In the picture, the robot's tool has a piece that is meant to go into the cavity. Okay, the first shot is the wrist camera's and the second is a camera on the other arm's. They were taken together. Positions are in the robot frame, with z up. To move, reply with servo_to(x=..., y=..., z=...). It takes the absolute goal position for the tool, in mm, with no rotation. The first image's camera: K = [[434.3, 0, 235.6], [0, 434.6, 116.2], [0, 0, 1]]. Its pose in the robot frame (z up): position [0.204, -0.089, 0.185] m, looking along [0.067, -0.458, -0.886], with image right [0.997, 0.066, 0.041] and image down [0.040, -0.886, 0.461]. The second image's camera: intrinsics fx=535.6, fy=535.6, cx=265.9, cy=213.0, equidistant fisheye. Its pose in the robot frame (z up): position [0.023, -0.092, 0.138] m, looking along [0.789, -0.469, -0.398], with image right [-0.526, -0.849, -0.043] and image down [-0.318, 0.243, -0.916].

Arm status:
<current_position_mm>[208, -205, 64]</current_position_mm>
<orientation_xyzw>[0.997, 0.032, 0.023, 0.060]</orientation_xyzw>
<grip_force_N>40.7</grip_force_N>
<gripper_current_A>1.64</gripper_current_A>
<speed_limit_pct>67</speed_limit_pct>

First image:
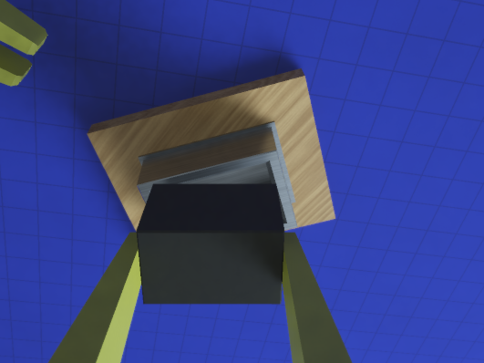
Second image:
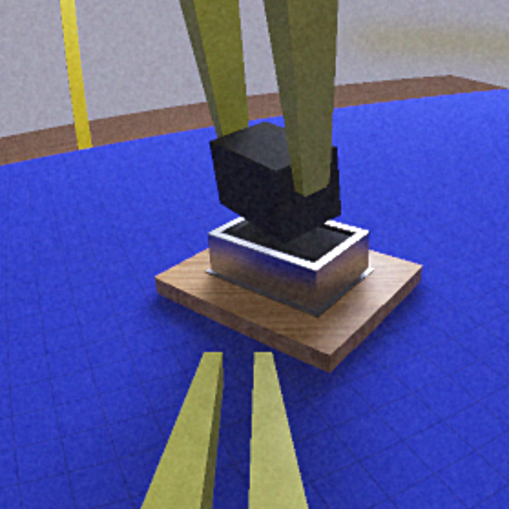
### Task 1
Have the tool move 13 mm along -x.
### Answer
servo_to(x=195, y=-205, z=64)

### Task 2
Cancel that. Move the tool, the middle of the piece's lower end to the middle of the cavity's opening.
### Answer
servo_to(x=210, y=-212, z=50)

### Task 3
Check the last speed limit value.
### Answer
67%
